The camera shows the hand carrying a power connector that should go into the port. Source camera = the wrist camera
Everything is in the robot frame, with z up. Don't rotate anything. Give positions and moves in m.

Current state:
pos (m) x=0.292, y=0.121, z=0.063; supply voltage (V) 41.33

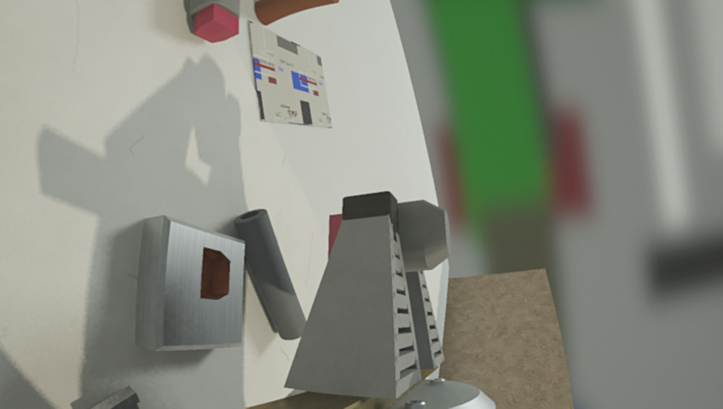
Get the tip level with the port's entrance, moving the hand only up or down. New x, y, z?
x=0.292, y=0.121, z=0.028
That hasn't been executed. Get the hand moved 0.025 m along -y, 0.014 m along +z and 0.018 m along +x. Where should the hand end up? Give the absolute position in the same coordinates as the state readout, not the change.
x=0.310, y=0.096, z=0.077
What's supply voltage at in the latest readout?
41.33 V
